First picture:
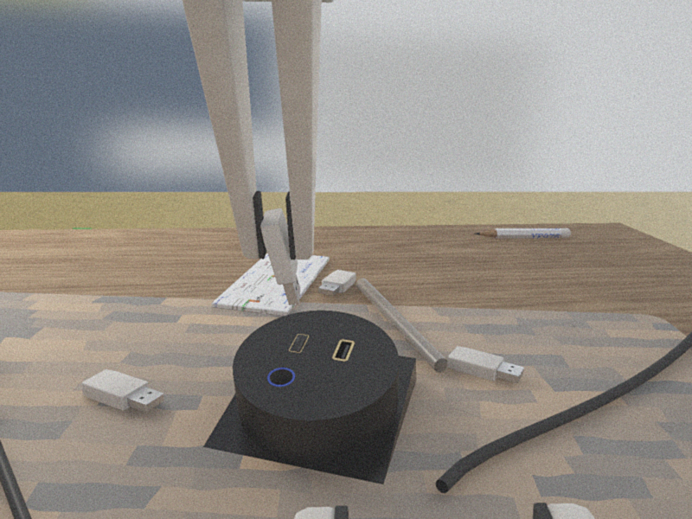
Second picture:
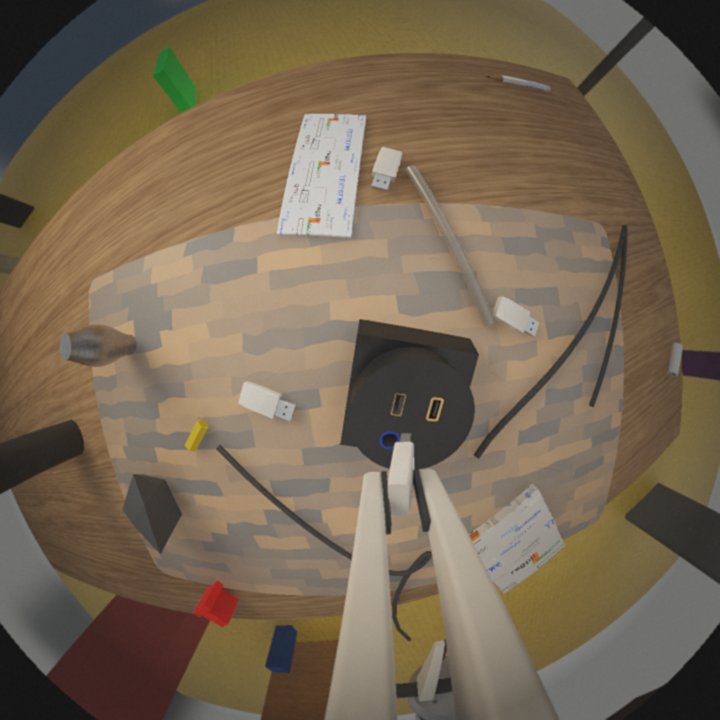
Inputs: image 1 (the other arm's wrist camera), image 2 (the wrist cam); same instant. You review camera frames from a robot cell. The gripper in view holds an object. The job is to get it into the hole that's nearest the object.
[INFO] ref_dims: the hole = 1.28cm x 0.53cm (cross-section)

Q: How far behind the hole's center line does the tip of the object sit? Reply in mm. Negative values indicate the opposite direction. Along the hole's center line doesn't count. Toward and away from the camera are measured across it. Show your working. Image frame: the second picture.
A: The second picture: leading end at (406, 443), hole at (398, 404)
The first picture: leading end at (294, 297), hole at (299, 343)
Let g be the gap along the axis, d the offset away from the second picture's camera, and s the offset to the right in the second picture
s ≈ -0.6 mm
In the second picture it looks 19.2 mm out along the axis: 0.45 g + 0.89 d = 19.2
In the first picture it looks 19.9 mm out along the axis: 0.78 g - 0.62 d + 0.03 s = 19.9
Solving: g = 30.4 mm, d = 6.2 mm
Answer: 6.2
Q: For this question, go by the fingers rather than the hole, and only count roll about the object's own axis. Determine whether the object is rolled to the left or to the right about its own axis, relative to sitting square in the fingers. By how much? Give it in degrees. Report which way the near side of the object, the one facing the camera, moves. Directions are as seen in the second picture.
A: 4 degrees left
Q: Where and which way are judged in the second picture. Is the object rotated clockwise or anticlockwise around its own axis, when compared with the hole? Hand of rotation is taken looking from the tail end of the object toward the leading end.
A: Anticlockwise
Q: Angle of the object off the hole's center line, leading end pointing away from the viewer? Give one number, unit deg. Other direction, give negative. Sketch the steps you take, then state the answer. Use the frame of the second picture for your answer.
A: Leading end at (406, 443)
30 mm back along its center line: (401, 484)
If it were straight, that would be at (416, 486)
The difference has a component of 3.9 px toward the viewer
At about 1.84 px/mm, that's 3.9 / 1.84 = 2.1 mm
Its tail end leans asin(2.1 / 30) = 4° that way, so its leading end points away from the viewer
Answer: 4
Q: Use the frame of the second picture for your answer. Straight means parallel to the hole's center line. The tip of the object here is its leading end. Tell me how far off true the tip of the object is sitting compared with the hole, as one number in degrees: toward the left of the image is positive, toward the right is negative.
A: -10°
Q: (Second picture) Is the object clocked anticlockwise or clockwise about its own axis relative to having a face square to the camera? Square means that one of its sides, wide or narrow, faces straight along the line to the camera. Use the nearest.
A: Anticlockwise
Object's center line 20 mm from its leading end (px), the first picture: (283, 258)
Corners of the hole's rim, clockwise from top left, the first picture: (298, 334), (308, 335), (300, 352), (289, 350)
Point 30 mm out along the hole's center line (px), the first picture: (295, 290)
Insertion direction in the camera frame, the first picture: [0.02, 0.87, 0.50]
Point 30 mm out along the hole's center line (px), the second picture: (405, 432)
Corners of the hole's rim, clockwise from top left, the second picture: (396, 393), (405, 395), (400, 415), (391, 414)
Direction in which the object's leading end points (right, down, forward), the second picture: [0.21, -0.26, 0.94]
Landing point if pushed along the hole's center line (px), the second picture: (399, 414)
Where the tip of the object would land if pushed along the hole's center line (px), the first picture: (299, 351)
